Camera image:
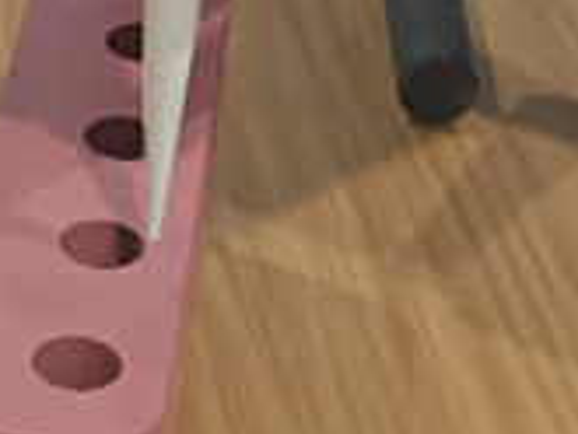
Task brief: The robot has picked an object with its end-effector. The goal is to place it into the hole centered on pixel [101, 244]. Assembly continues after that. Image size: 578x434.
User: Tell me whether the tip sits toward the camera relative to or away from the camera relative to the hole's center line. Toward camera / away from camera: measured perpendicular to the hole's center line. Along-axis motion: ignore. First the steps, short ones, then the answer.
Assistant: Tip at (152, 236), hole at (101, 244)
Gap along the axis ≈ 7.1 mm
Pushed straight in, it lands at (147, 278)
Its miss has a component of 29.1 px toward the camera
Scale that way ≈ 4.13 px/mm
Offset = 29.1 / 4.13 = 7.0 mm
So: Toward
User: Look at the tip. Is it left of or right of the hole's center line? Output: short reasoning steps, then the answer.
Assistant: Tip at (152, 236), hole at (101, 244)
Gap along the axis ≈ 7.1 mm
Pushed straight in, it lands at (147, 278)
Its miss has a component of 49.2 px right
Scale that way ≈ 7.18 px/mm
Offset = 49.2 / 7.18 = 6.9 mm
So: Right
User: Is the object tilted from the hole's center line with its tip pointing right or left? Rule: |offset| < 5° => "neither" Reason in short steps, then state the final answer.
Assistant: Tip at (152, 236)
30 mm back along its center line: (167, 51)
If it were straight, that would be at (172, 48)
The difference has a component of 4.4 px left
At about 7.69 px/mm, that's 4.4 / 7.69 = 0.6 mm
Its top leans asin(0.6 / 30) = 1° that way, so its tip points right
So: neither
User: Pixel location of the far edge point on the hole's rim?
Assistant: (104, 220)
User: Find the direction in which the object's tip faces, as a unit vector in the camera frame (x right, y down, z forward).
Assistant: [-0.01, 0.79, 0.61]
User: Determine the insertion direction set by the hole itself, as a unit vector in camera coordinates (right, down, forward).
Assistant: [-0.03, 0.80, 0.59]
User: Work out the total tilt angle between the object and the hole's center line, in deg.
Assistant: 2°
